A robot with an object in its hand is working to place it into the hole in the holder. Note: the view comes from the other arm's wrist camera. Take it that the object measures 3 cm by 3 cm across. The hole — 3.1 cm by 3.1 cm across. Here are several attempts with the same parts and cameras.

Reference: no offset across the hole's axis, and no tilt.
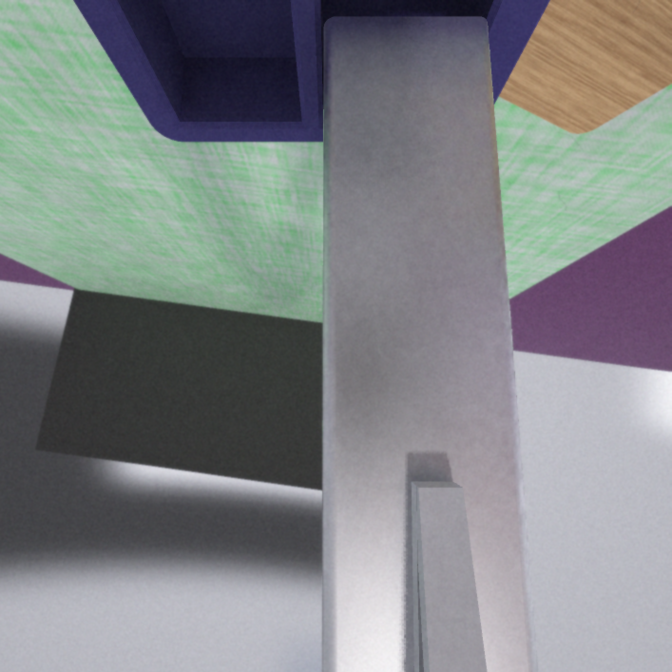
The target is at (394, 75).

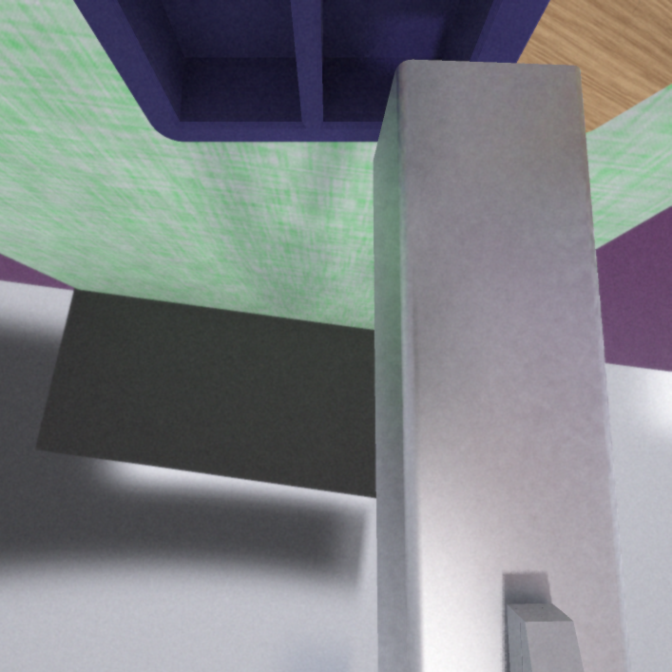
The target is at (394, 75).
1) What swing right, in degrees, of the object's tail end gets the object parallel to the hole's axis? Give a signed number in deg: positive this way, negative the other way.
1

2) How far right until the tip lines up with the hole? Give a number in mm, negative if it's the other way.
-12

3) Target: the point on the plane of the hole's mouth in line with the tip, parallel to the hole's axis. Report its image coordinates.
(454, 49)

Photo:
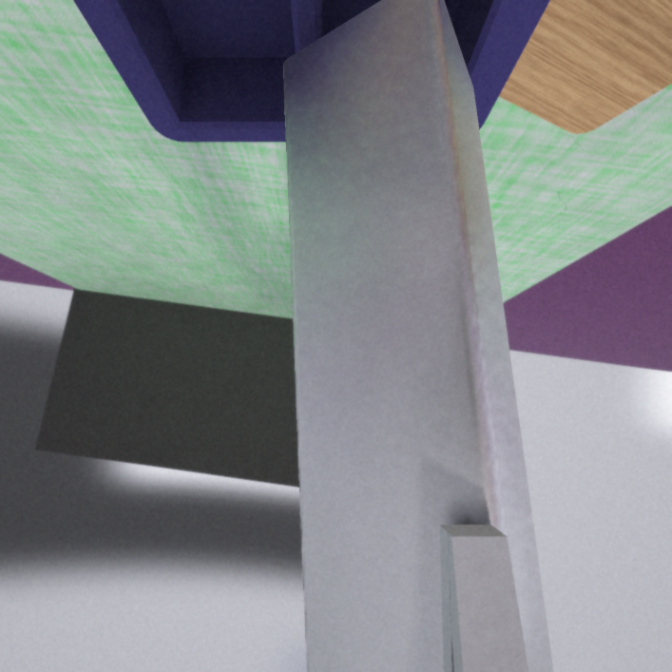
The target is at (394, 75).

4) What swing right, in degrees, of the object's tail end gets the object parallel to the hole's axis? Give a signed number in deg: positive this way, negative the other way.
-3

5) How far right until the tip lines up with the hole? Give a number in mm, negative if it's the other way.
2

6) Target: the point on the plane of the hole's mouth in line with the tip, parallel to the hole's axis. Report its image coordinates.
(382, 56)

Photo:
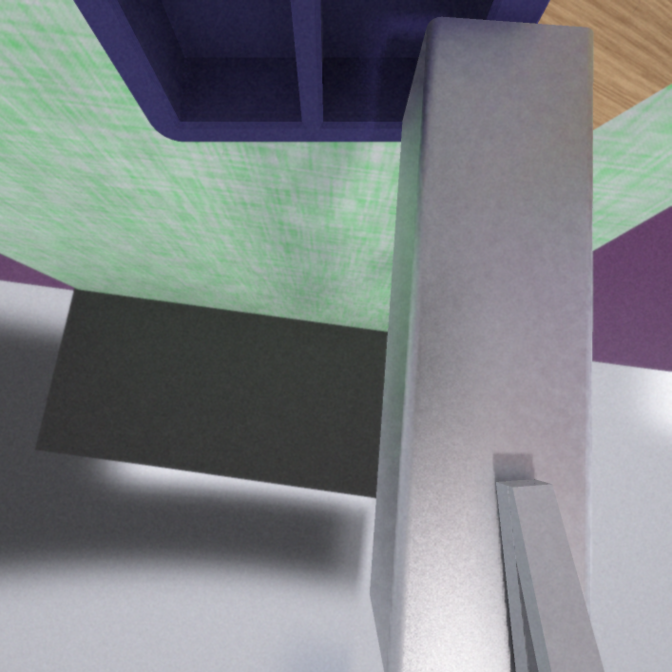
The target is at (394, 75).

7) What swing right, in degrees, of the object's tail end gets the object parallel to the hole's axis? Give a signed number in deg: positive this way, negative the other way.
5

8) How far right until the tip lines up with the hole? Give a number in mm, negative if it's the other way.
-18

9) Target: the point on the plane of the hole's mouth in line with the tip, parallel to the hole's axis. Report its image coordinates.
(481, 74)

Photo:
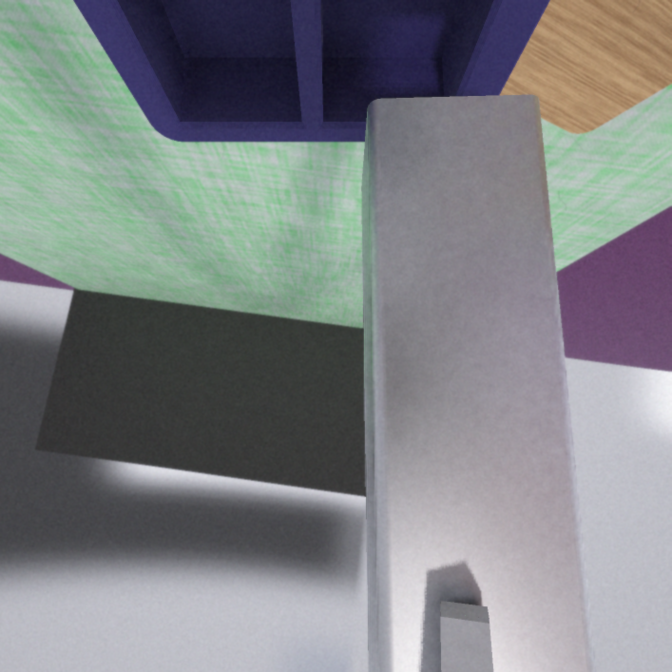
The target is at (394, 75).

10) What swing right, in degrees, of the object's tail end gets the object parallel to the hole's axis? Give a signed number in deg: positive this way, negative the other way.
0

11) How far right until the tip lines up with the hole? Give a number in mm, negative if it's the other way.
-8

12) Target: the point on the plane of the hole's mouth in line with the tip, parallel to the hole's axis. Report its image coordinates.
(432, 76)

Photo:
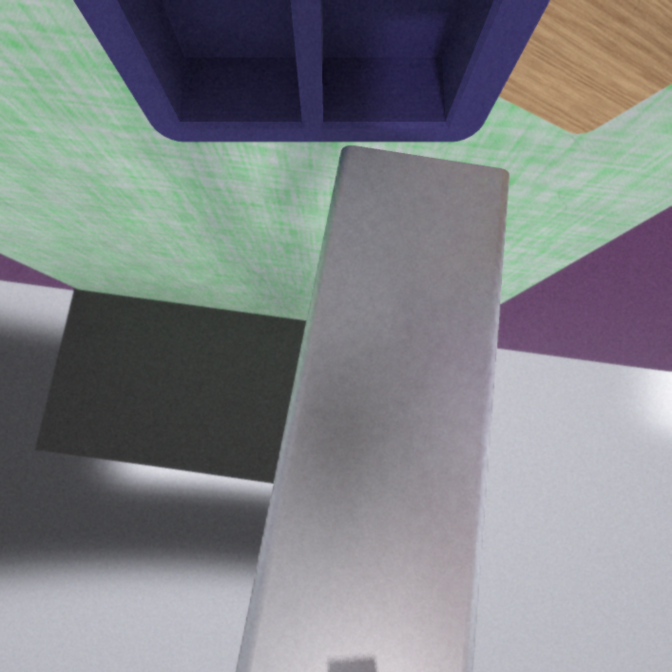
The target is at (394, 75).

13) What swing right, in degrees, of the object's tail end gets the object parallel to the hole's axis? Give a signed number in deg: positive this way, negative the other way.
9

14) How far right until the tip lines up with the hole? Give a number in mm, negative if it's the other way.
-2

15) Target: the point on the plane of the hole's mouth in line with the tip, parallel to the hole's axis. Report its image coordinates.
(404, 82)

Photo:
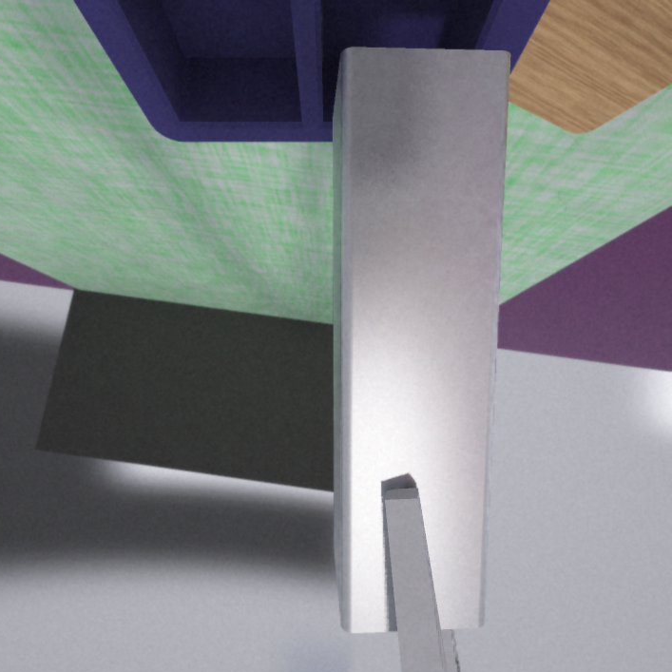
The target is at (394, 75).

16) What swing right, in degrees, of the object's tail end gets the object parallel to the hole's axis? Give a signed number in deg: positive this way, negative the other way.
3

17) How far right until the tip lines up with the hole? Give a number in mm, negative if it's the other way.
-3

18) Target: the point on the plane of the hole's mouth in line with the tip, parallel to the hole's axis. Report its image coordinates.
(407, 65)
